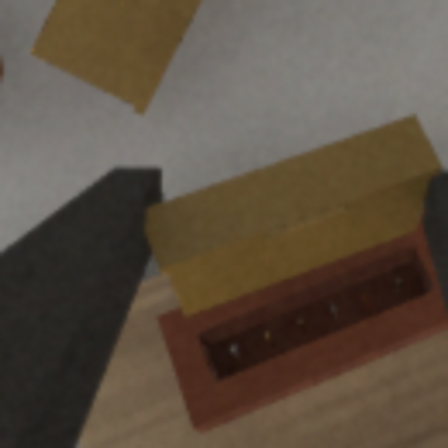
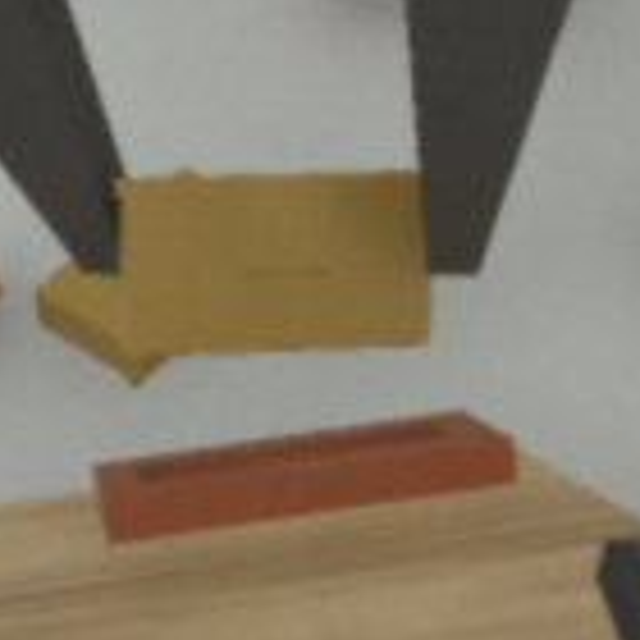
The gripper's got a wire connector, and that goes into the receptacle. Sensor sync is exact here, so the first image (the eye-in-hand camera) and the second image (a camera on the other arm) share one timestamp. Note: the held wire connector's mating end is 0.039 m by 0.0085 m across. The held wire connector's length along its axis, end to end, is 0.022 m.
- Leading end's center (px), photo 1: (294, 248)
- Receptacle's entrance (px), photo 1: (316, 311)
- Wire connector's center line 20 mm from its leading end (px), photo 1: (292, 194)
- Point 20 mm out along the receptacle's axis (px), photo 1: (304, 273)
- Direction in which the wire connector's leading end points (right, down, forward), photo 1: [0.00, 0.45, 0.89]
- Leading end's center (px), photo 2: (275, 347)
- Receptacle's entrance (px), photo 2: (293, 452)
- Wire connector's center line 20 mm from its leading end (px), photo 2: (274, 188)
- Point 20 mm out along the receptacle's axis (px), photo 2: (277, 294)
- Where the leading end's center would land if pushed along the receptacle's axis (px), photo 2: (284, 440)
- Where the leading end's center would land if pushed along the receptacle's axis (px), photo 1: (302, 273)
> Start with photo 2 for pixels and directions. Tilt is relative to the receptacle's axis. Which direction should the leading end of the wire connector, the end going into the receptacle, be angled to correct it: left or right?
right
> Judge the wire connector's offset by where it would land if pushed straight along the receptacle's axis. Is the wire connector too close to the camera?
No.
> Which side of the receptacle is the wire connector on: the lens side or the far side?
the far side
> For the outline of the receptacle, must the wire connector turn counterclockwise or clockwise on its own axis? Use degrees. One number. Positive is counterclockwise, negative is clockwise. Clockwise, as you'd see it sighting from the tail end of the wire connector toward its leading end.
0
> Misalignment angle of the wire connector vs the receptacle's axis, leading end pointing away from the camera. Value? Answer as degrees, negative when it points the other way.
-1
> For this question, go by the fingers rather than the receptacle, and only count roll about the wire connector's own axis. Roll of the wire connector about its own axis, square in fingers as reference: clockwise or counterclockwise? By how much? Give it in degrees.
Counterclockwise, 22°
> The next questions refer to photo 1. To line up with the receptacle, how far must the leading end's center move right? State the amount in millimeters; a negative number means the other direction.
0
